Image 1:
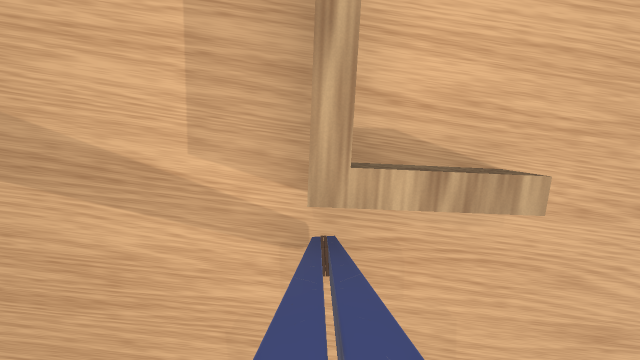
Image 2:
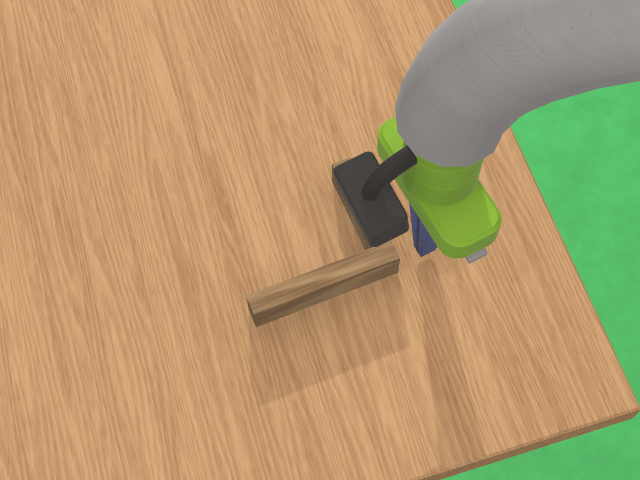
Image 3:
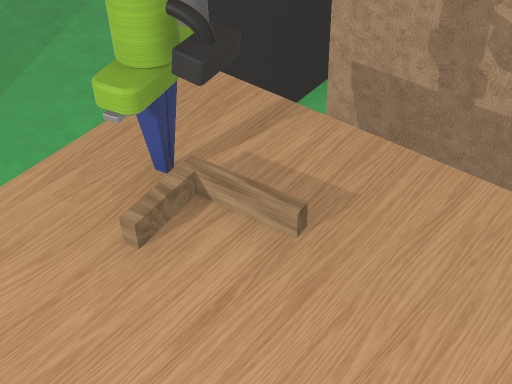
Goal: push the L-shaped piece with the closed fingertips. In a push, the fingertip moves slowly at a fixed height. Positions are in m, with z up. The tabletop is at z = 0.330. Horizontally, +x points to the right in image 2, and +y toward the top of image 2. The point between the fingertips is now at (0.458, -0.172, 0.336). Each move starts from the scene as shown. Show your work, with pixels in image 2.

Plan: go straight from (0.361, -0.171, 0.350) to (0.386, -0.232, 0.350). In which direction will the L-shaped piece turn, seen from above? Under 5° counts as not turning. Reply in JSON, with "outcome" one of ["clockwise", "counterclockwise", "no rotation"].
Center of mass: (338, 253)
Path: (305, 240) to (336, 310)
Looking along the push, its line passes 0.022 m right of the center of mass.
Pushing on the right turns it counterclockwise.
Answer: {"outcome": "counterclockwise"}

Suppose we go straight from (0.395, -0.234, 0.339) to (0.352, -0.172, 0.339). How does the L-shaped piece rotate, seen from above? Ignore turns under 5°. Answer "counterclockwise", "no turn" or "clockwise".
Center of mass: (338, 253)
Path: (348, 318) to (294, 247)
Looking along the push, its line passes 0.025 m left of the center of mass.
Pushing on the left turns it clockwise.
Answer: clockwise

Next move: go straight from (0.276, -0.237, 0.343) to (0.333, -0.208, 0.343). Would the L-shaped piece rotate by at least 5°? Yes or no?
Center of mass: (338, 253)
Path: (197, 320) to (271, 286)
The line of the push goes through the center of mass.
That leaves almost no lever to turn it.
Answer: No
